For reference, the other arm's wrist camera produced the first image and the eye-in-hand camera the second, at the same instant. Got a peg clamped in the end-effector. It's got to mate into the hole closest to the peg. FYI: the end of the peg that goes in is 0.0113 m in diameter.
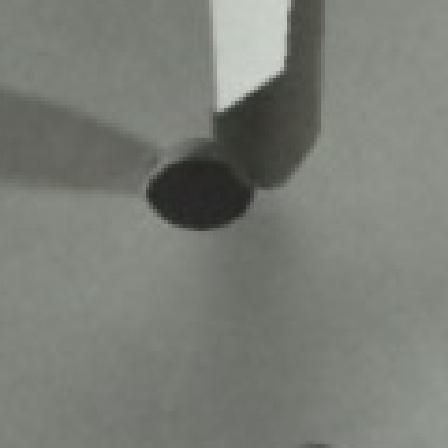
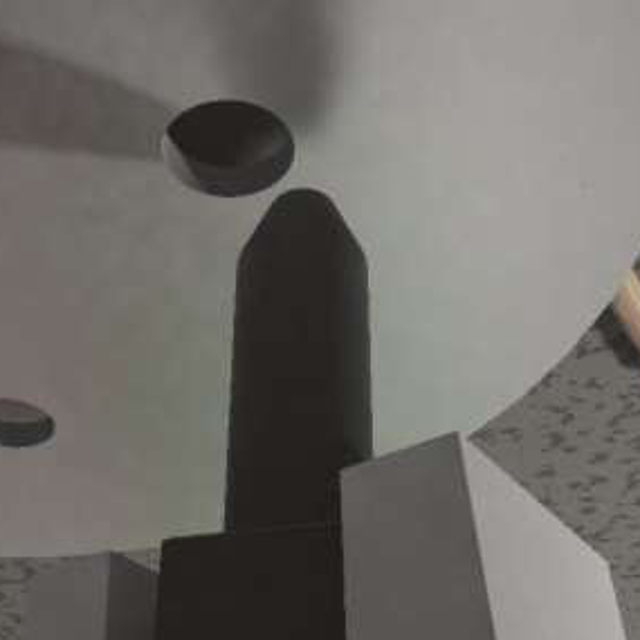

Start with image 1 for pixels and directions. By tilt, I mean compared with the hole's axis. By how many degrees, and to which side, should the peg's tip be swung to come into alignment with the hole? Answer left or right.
2.3 degrees, left
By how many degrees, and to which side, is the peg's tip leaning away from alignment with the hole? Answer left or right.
2.3 degrees, right
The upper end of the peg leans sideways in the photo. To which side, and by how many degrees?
Left, 2.3°
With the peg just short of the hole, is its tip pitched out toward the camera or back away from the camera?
Out toward the camera
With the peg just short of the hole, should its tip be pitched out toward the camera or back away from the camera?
Back away from the camera
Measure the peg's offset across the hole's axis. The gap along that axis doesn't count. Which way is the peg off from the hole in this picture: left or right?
right
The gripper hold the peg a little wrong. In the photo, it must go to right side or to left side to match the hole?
Left side
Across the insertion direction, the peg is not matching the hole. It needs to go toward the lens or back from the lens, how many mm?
Back from the lens, 1.1 mm.
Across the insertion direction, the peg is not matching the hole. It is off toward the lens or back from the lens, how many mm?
Toward the lens, 1.1 mm.
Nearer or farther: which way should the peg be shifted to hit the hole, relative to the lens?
Farther
